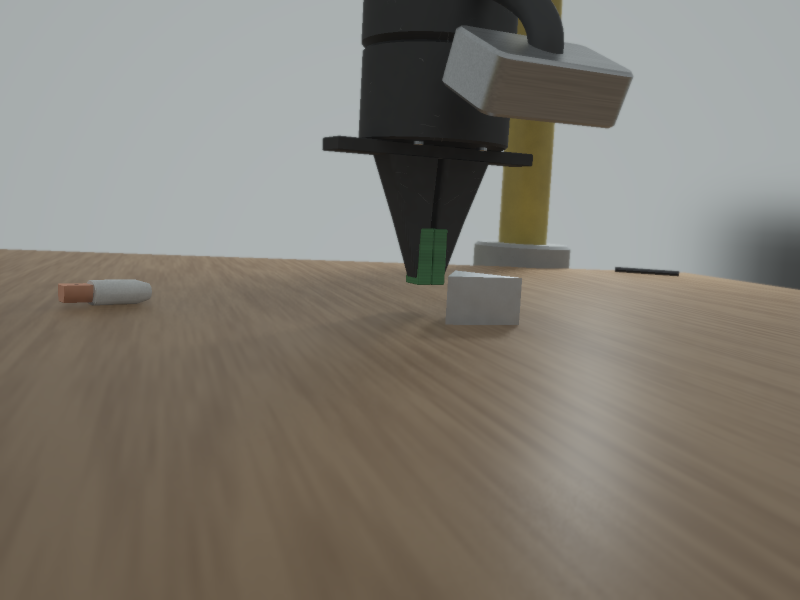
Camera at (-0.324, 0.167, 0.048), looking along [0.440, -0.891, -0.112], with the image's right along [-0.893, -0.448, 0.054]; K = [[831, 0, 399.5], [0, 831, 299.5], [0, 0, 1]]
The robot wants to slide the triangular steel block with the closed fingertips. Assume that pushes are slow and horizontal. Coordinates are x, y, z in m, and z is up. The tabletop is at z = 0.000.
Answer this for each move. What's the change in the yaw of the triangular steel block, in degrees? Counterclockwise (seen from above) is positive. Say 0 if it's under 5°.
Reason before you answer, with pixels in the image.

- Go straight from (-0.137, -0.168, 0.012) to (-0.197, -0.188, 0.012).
Center of mass: (473, 298)
Path: (358, 283) to (495, 292)
Looking along the push, its line passes 0.013 m left of the center of mass.
Pushing on the left turns it clockwise.
Answer: -66
